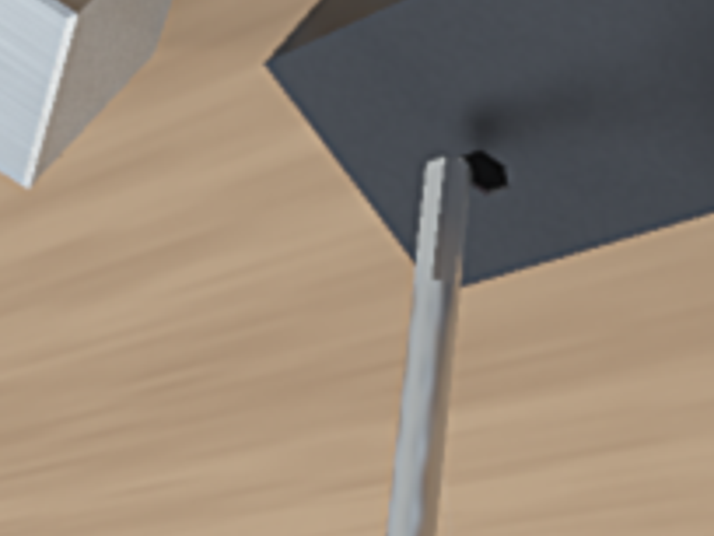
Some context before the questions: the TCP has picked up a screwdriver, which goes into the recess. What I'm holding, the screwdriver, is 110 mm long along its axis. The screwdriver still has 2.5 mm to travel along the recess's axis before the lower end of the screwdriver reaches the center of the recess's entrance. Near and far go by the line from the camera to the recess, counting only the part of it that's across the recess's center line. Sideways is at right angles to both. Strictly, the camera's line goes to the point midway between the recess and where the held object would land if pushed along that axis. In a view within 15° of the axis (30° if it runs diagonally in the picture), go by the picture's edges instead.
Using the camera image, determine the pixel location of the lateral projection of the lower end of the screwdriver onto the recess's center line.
(469, 193)
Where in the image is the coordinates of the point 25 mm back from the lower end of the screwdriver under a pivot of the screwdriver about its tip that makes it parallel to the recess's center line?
(285, 388)
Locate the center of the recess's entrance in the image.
(483, 172)
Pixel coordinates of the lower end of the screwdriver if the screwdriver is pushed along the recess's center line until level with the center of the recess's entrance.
(464, 145)
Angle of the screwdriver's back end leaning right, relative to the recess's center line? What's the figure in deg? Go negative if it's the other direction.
27
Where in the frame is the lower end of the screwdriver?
(449, 165)
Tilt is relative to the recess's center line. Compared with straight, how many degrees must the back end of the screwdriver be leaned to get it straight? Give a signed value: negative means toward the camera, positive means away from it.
-13°
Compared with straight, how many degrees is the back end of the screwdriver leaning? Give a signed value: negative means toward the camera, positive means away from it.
+13°
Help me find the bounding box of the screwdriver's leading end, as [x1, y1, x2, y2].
[427, 155, 471, 175]
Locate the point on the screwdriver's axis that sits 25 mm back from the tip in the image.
(416, 487)
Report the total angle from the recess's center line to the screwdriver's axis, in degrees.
30°
